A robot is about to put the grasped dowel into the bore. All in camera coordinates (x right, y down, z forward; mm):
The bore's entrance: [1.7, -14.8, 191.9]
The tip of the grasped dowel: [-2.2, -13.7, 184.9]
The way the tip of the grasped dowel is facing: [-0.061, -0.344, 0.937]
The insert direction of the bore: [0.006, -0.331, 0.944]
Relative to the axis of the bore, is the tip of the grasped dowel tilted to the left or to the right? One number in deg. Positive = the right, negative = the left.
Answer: -3.9

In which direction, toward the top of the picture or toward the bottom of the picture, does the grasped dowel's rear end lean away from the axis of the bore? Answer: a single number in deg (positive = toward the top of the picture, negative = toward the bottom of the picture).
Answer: -0.8

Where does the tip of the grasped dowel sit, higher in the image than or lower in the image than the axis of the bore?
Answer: Higher

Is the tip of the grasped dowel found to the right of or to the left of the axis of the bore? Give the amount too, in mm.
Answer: 3.9 mm left
